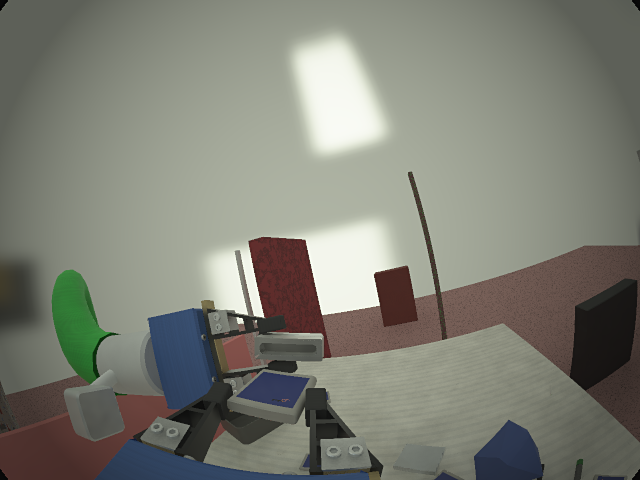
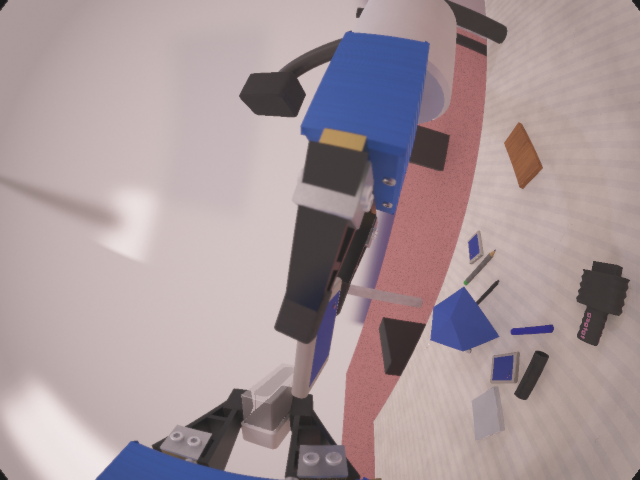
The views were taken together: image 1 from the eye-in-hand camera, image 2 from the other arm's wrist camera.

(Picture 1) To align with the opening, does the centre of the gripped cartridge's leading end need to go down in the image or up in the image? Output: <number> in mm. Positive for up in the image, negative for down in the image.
+18.3
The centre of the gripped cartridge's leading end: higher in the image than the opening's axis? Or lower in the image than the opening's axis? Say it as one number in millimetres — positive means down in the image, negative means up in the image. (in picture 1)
+18.3
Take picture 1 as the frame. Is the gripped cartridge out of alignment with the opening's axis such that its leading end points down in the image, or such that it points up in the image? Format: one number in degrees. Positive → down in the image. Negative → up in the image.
-9.1
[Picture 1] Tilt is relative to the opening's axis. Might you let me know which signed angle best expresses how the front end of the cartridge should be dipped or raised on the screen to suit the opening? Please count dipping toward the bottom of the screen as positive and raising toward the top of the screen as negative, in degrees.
+9.1°
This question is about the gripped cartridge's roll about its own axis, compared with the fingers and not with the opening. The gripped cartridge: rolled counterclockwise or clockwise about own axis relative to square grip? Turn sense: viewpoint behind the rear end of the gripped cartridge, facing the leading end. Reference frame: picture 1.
clockwise
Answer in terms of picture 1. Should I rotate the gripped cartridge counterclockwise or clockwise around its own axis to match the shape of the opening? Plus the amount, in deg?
counterclockwise, 1.7 degrees
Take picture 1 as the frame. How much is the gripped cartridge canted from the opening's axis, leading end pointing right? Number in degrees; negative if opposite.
+11.6
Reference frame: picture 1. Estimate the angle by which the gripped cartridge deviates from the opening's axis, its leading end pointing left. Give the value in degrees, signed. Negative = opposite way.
-11.6
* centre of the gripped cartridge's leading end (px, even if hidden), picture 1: (288, 377)
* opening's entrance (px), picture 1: (287, 349)
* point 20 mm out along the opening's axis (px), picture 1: (284, 354)
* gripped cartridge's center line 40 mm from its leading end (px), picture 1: (265, 405)
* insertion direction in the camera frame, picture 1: [-0.02, 0.28, 0.96]
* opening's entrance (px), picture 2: (277, 379)
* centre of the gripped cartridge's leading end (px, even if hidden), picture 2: (311, 375)
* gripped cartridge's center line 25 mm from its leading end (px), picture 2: (318, 334)
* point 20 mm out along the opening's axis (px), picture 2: (277, 345)
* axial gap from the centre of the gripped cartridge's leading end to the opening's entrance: 5.9 mm
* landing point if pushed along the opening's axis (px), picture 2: (311, 385)
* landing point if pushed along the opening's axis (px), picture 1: (289, 374)
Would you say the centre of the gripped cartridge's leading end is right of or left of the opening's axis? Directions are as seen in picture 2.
right
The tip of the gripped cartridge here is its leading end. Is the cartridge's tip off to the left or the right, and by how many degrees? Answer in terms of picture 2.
The left, 4.4°
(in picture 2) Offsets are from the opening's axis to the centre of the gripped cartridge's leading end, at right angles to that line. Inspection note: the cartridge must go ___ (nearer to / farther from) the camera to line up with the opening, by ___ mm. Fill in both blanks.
Farther from, 5.6 mm
